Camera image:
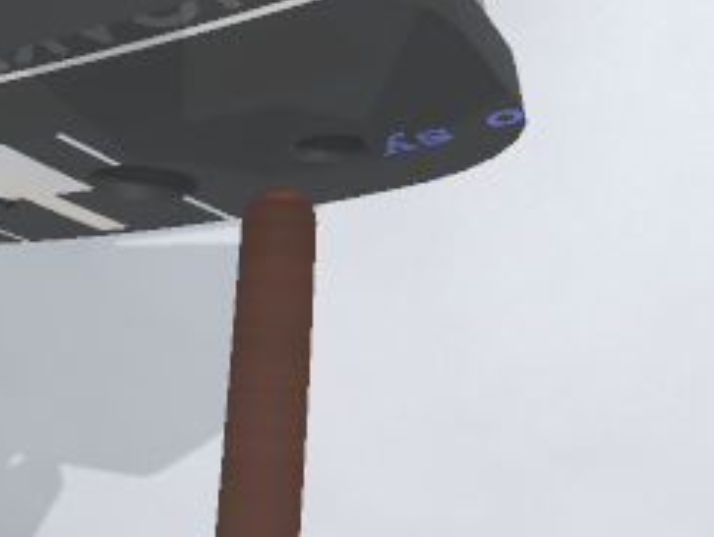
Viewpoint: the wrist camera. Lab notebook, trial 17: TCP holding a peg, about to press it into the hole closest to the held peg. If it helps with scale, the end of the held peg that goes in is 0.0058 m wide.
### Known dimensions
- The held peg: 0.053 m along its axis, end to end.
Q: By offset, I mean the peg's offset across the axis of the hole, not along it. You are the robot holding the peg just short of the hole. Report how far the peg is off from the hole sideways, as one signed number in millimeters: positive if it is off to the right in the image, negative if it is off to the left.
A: -4.0 mm

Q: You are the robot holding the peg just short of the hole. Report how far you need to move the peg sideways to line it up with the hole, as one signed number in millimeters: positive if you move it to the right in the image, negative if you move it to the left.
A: +4.0 mm

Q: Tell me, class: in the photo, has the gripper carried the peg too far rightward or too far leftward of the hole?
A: It has carried it too far leftward.

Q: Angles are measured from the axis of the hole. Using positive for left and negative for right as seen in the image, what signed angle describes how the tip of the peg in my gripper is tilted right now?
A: -4.3°

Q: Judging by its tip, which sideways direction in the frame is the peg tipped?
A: Right

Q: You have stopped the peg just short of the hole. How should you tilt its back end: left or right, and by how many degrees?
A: Right, 4.3°
